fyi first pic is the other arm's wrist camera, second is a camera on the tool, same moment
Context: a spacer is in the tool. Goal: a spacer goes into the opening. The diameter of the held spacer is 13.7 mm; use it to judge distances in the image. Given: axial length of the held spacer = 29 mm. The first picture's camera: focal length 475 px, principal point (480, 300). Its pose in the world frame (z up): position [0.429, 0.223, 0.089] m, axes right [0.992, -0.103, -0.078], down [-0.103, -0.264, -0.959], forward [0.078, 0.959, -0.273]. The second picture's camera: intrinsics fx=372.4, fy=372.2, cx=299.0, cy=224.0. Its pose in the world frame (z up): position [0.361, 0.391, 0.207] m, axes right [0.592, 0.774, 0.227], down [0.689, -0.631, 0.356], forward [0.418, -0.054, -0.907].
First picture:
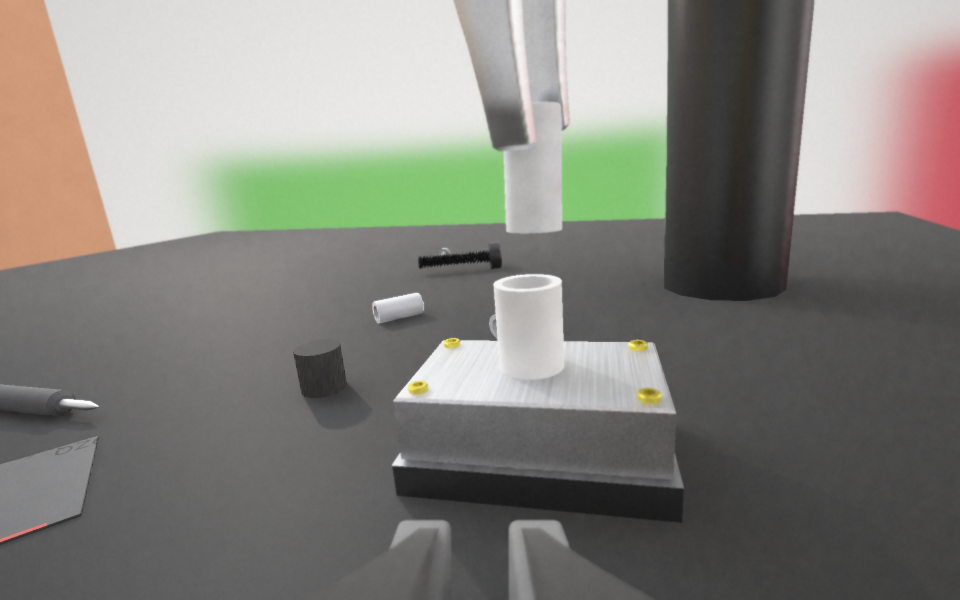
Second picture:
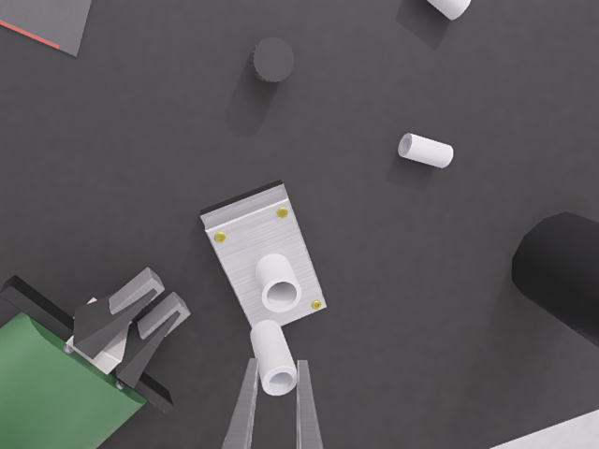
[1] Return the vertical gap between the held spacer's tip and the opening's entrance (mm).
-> 16.5 mm
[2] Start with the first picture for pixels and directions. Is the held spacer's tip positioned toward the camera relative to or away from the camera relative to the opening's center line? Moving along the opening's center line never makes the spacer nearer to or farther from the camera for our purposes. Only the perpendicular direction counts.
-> toward
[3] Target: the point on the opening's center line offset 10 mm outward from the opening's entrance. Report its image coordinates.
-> (525, 247)
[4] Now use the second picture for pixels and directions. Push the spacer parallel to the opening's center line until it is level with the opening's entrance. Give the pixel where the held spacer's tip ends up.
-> (260, 311)
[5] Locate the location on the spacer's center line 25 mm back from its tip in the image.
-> (278, 374)
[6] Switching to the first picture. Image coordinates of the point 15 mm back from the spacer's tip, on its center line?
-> (532, 167)
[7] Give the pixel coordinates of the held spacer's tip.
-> (534, 230)
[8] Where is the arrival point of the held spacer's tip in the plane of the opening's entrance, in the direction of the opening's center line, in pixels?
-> (537, 293)
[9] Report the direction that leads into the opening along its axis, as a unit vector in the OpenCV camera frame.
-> [0.08, 0.96, 0.27]
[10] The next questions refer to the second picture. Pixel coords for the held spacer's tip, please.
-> (265, 333)
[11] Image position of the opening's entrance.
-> (281, 295)
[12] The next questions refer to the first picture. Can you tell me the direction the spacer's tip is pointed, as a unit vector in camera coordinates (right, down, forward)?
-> [0.05, 0.97, 0.24]
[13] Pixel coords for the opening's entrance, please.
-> (527, 282)
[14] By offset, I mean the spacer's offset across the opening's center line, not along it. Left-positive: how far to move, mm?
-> 2.5 mm
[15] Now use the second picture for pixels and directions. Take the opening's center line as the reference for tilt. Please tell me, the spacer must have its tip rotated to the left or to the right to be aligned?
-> To the right.
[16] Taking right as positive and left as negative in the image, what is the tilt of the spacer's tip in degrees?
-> -2.5°
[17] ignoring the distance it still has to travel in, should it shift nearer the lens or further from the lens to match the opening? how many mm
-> nearer the lens, 5.5 mm
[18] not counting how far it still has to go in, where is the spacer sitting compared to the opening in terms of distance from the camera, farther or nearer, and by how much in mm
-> farther, 5.5 mm
